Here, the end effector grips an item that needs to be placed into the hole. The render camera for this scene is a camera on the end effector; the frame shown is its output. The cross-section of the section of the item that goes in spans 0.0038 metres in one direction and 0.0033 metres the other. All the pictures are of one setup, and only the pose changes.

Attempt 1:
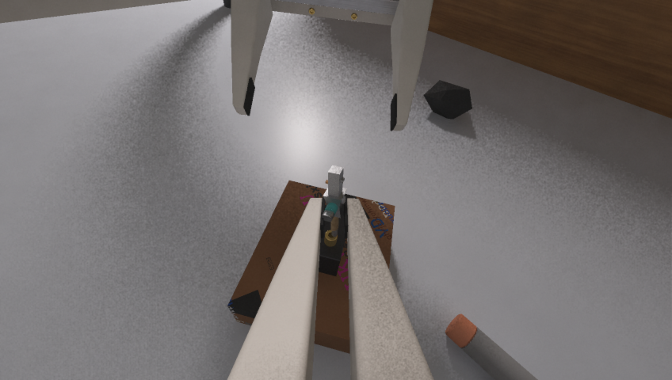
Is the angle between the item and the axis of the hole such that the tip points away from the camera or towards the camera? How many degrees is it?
towards, 9.3°
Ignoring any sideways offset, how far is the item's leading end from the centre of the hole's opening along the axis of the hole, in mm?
2.2 mm

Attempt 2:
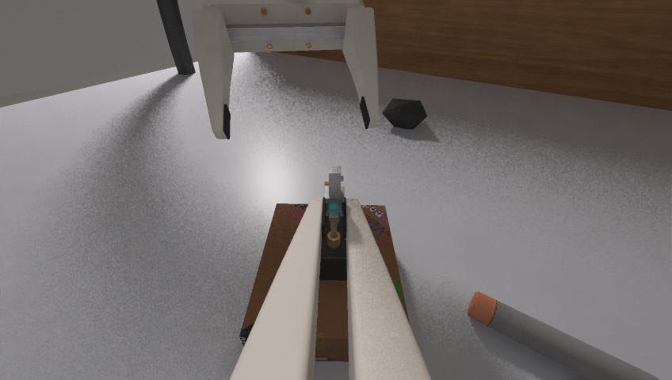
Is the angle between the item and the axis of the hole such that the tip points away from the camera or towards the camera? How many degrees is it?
0.0°
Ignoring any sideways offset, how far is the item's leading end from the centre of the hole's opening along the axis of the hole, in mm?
0.2 mm

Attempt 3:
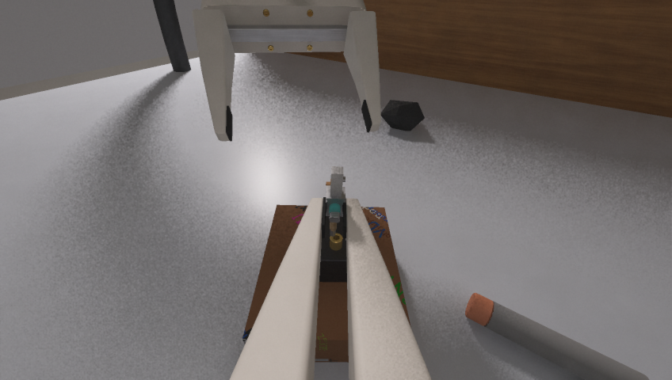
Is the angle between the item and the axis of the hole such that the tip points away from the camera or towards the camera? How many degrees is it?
away, 0.3°
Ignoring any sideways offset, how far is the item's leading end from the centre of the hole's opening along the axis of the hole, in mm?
2.6 mm

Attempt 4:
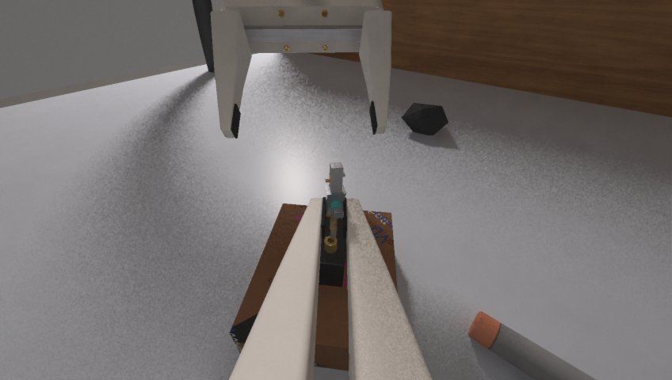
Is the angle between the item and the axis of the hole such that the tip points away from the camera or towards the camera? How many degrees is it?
towards, 7.4°
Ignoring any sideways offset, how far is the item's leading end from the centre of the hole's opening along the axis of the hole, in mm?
2.2 mm
